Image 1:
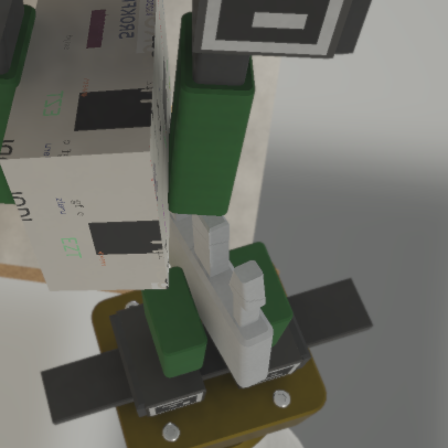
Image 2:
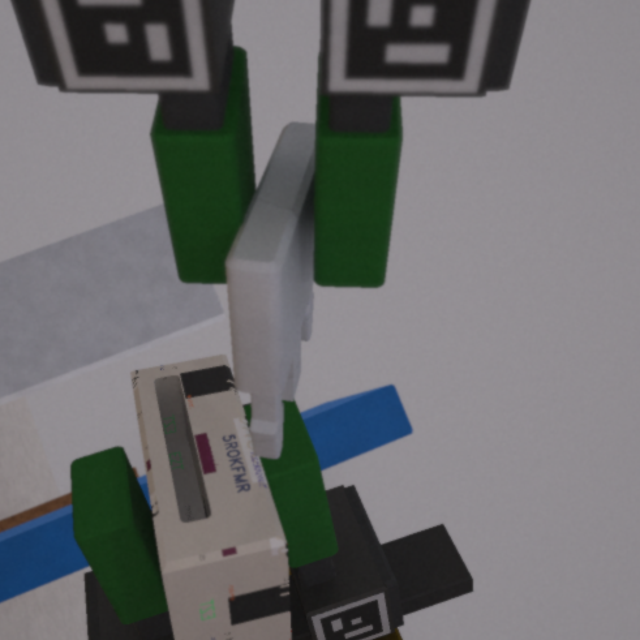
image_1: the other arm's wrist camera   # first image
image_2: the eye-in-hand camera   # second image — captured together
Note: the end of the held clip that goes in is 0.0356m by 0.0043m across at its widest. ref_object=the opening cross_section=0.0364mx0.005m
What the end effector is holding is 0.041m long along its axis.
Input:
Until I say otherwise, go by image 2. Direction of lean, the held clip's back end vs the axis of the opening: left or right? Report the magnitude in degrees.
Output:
0°

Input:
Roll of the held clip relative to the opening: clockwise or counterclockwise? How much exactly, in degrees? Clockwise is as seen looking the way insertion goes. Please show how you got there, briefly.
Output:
Across its leading end, its midline runs from [273, 385] to [297, 388]
Matched to the opening, that would run from [273, 389] to [296, 384]
So it's rolled about 26° clockwise
Final answer: 26° clockwise

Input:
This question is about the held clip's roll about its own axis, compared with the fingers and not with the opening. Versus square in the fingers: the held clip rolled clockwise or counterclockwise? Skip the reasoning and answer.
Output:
Clockwise

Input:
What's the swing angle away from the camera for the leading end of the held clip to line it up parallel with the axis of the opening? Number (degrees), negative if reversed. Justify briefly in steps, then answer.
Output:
If it were straight, the held clip would be seen about 49° from end-on
It's seen about 44° from end-on
Its back end leans 49 - 44 = 5° towards the camera, so its leading end points away from the camera
Final answer: -5

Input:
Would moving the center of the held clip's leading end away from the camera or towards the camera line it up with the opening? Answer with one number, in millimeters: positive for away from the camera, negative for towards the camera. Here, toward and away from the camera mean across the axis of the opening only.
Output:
-3.6

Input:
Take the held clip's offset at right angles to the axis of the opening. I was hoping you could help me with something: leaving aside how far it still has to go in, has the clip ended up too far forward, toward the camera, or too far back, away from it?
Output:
back
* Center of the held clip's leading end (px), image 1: [209, 213]
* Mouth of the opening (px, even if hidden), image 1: [101, 189]
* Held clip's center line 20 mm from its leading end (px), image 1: [211, 267]
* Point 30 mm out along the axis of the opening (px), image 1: [122, 280]
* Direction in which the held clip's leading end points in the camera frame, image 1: [-0.15, -0.56, -0.81]
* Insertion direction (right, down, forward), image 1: [-0.15, -0.63, -0.76]
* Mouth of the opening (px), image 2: [179, 441]
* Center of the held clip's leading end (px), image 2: [285, 387]
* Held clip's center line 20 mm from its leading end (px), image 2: [284, 299]
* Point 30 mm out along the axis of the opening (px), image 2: [158, 301]
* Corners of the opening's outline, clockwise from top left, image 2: [153, 379], [178, 374], [212, 517], [181, 524]
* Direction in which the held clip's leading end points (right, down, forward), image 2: [0.02, 0.76, 0.65]
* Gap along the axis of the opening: 6.9 mm
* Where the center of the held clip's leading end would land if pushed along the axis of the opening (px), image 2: [286, 415]
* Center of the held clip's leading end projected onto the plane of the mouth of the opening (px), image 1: [208, 188]

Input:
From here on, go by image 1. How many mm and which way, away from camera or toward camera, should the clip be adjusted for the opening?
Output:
3.4 mm away from the camera.

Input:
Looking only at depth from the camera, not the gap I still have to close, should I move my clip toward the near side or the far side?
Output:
Toward the far side.
